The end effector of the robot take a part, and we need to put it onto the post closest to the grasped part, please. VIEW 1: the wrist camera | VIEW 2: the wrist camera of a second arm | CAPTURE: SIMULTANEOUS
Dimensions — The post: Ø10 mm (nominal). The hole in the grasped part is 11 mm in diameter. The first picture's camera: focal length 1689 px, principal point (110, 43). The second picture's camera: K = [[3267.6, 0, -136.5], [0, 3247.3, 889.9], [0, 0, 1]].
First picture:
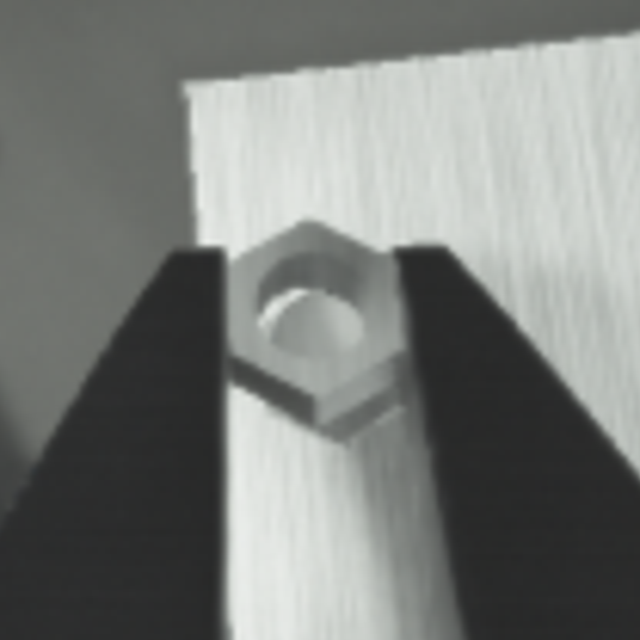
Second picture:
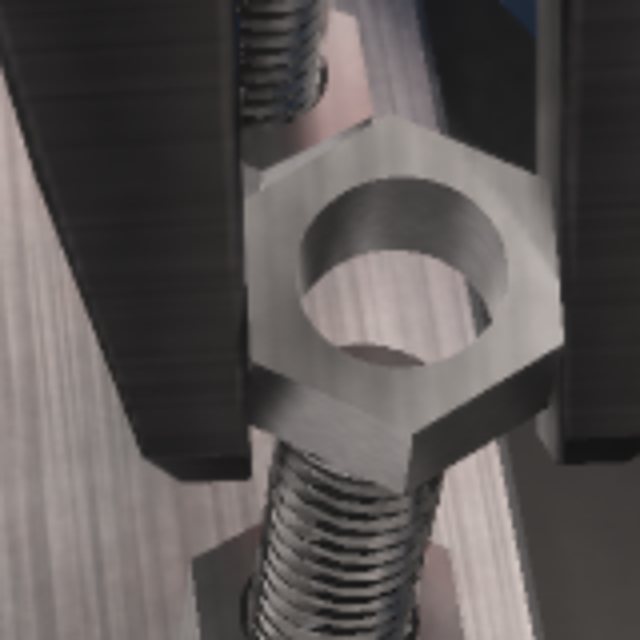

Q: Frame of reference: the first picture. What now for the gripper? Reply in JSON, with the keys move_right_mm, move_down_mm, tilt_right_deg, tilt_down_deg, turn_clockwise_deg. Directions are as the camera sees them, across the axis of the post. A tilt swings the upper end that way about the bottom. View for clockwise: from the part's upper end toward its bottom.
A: {"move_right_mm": 0.7, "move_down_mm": -0.7, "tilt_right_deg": -5, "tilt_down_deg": 15, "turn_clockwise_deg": 0}

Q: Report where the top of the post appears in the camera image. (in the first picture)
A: (321, 338)

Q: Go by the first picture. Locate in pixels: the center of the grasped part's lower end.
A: (311, 339)

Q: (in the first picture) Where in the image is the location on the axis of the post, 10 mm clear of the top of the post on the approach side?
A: (315, 325)

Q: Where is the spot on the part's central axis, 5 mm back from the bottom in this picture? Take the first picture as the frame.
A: (312, 319)

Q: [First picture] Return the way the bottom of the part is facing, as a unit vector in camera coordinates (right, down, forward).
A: [0.08, 0.54, 0.84]

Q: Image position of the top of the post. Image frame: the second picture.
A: (369, 406)

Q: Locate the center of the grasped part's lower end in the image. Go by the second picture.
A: (392, 341)

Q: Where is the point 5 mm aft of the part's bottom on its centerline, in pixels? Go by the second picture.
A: (397, 300)

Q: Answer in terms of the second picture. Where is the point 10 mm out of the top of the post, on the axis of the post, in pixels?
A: (393, 286)

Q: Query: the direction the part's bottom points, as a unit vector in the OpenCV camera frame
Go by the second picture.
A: [0.10, 0.27, 0.96]

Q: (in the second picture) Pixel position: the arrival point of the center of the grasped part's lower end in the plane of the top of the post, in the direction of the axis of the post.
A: (381, 397)

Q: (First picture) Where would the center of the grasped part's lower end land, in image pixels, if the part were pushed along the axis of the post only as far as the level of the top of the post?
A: (314, 345)

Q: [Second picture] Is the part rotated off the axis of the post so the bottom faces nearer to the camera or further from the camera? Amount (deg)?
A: further, 16 degrees

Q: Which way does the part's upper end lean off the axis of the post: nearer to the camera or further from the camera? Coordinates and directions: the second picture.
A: nearer

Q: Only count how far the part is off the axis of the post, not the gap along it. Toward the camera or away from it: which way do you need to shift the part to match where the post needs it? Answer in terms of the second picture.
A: Toward
